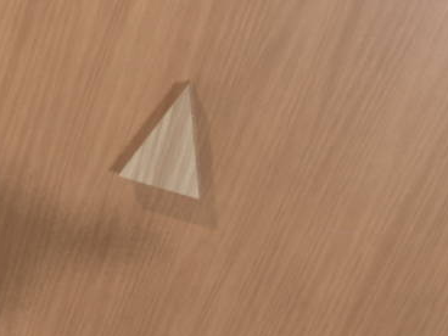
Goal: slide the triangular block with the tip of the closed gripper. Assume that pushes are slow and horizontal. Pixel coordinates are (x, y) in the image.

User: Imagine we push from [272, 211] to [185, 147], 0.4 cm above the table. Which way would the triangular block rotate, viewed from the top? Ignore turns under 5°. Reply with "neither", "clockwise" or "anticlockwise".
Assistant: neither
